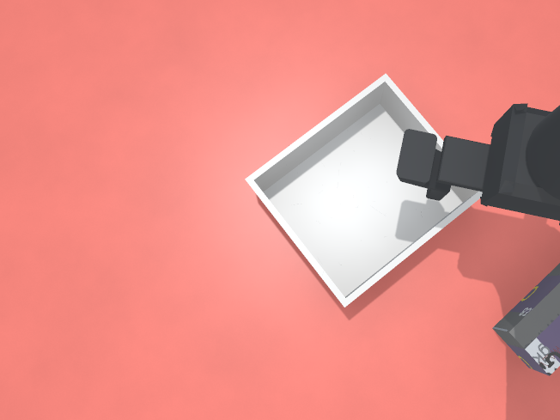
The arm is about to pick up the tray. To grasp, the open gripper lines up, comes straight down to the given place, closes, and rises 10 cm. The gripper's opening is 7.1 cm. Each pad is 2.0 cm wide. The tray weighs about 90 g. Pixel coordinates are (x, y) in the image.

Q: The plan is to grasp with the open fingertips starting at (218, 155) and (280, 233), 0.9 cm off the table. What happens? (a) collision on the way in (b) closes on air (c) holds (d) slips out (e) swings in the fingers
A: a
